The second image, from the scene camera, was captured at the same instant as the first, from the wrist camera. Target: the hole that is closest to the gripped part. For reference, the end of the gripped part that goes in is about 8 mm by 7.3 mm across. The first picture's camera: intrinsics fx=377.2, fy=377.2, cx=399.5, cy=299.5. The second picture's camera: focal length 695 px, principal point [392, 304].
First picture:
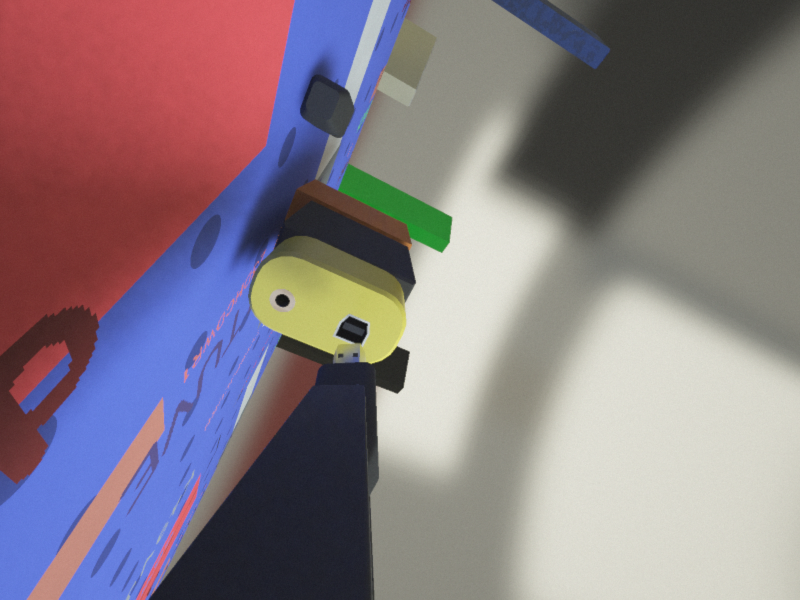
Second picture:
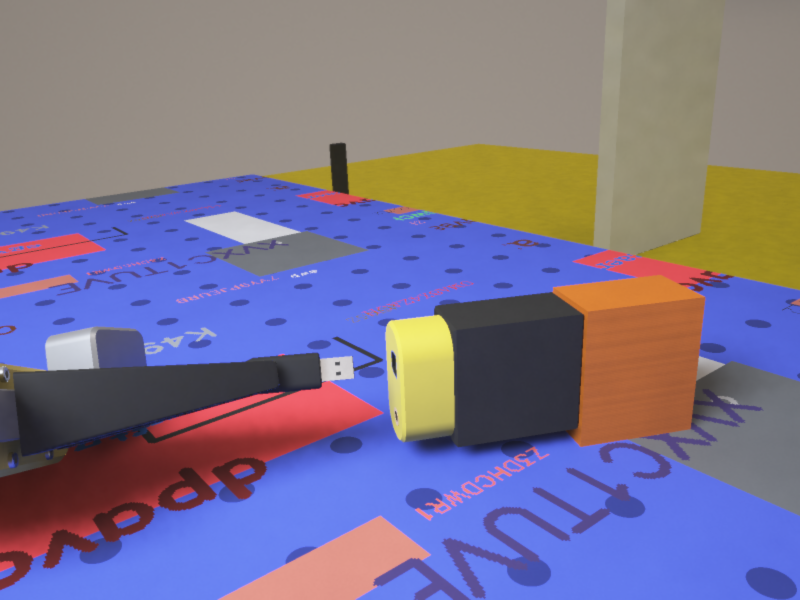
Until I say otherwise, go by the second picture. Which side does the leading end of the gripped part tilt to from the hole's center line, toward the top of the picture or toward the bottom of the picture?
Down
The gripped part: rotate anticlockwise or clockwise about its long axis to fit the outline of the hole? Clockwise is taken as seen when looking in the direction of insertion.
Clockwise
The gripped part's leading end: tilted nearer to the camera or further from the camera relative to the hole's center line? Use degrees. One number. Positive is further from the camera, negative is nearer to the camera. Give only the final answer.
1
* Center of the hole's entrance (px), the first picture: [353, 330]
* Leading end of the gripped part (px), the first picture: [350, 355]
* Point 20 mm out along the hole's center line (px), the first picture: [347, 367]
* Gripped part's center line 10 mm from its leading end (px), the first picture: [348, 378]
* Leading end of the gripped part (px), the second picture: [352, 367]
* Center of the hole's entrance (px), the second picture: [393, 363]
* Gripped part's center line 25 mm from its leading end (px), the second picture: [282, 373]
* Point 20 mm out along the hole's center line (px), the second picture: [339, 370]
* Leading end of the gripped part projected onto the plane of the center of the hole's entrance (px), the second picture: [393, 362]
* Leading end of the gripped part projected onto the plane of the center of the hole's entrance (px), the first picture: [354, 328]
